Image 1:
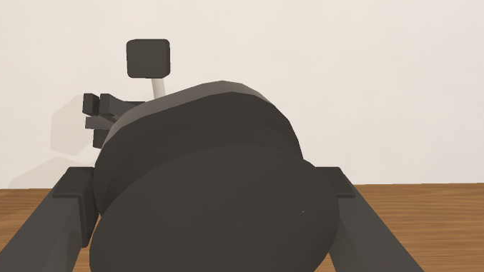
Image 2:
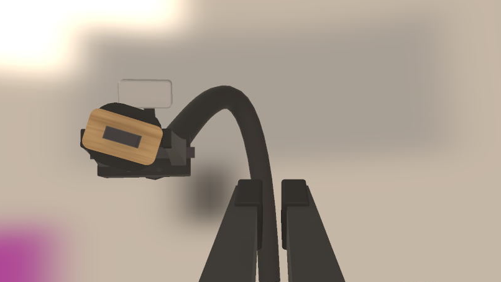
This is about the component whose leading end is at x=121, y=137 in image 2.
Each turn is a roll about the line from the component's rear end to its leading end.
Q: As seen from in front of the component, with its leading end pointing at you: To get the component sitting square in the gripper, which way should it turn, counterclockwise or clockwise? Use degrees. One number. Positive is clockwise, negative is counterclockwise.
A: -17.6

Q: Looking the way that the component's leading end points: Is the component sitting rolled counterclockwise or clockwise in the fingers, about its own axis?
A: Counterclockwise

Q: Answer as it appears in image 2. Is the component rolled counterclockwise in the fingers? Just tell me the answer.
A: No

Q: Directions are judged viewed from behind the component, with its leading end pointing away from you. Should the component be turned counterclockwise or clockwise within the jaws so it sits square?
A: Clockwise
